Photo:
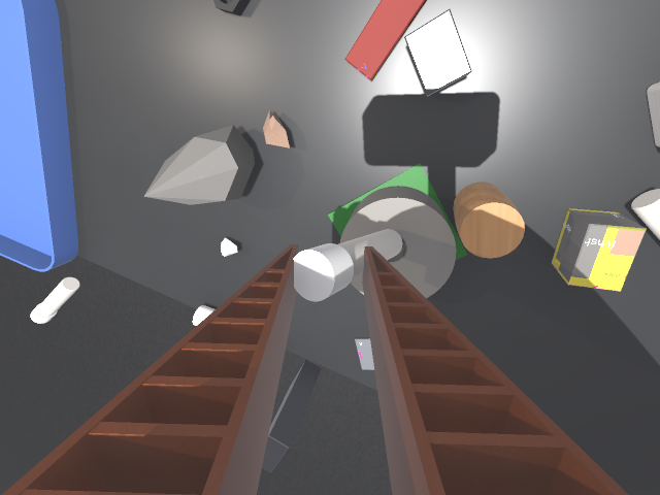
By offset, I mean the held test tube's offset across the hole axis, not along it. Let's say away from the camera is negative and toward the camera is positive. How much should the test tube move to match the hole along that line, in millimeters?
-6 mm
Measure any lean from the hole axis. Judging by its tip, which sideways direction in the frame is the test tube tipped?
Right
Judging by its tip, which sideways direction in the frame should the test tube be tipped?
Left
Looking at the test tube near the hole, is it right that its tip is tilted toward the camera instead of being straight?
No
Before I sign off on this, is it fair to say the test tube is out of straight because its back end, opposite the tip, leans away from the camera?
No
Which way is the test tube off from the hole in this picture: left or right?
left
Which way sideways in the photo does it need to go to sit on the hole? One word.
right
